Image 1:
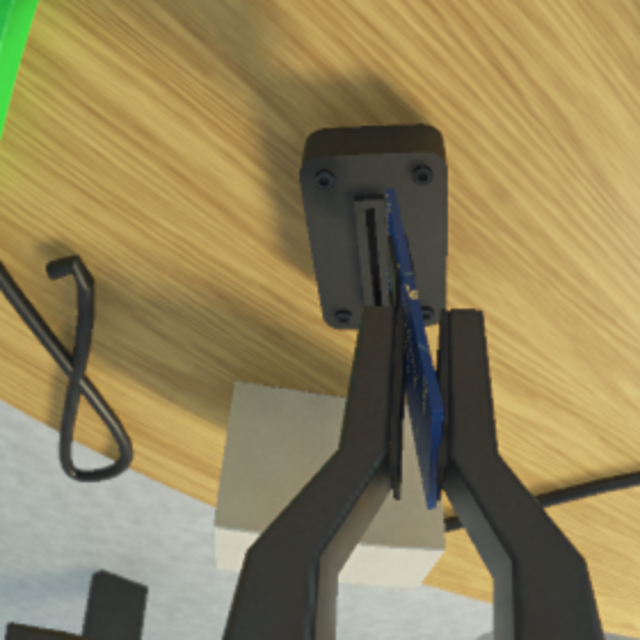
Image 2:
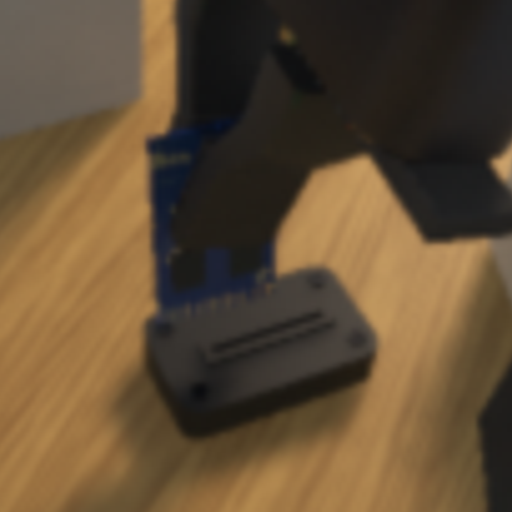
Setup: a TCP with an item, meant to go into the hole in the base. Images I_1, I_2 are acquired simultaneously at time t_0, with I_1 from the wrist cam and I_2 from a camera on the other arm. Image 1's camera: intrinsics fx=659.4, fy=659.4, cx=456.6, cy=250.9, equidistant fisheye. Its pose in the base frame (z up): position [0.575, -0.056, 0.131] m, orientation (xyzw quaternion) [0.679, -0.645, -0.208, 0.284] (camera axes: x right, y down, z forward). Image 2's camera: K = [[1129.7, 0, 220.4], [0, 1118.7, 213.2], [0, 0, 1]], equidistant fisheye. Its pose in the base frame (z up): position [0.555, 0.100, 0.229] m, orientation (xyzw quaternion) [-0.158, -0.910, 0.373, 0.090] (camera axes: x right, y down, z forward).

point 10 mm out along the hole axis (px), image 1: (373,290)
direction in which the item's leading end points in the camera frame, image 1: [-0.20, -0.65, 0.74]
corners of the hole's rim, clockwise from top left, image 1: (364,208), (374,208), (382,306), (374,306)
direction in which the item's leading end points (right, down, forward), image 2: [0.00, 0.78, 0.63]
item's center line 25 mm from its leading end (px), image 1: (407,334)
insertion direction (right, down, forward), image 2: [-0.05, 0.71, 0.70]
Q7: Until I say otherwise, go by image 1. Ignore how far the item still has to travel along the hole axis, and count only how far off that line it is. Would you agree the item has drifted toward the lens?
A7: Yes
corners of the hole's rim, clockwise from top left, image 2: (209,347), (320,310), (324,316), (213,353)
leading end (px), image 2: (216,307)
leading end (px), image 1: (390,246)
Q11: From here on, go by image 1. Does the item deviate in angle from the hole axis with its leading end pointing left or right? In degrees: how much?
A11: 6° left
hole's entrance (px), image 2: (268,331)
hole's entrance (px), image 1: (374,260)
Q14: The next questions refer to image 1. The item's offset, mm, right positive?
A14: 4 mm
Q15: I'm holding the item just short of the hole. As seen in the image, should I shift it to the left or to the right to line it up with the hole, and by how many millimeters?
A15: To the left, 4 mm
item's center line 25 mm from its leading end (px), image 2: (215,227)
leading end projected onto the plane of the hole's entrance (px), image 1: (390,217)
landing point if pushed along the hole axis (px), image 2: (214,333)
